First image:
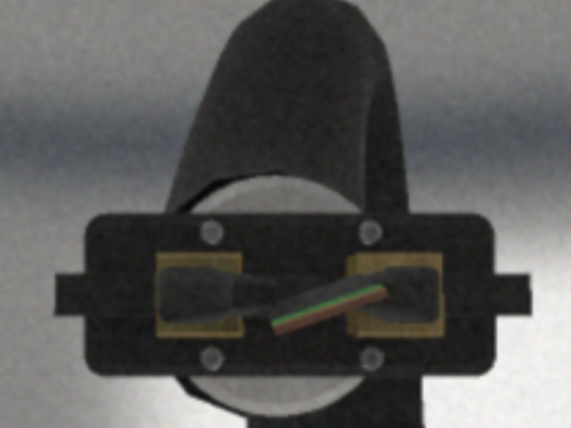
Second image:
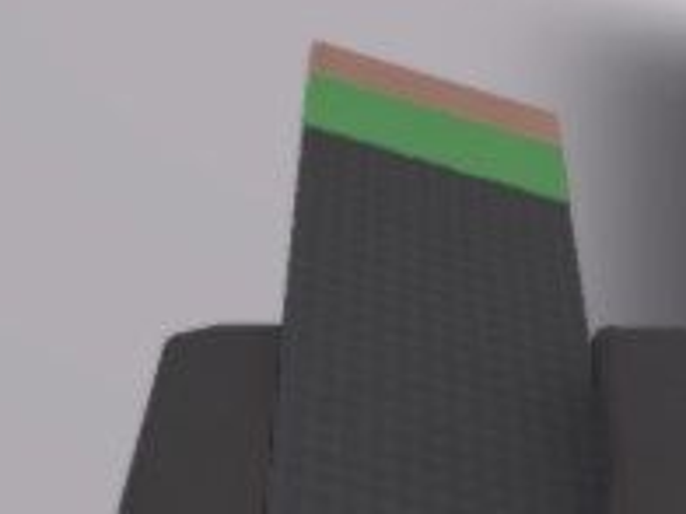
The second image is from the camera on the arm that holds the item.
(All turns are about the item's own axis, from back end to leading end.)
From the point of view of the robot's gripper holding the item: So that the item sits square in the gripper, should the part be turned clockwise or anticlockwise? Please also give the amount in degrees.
Anticlockwise, 19°
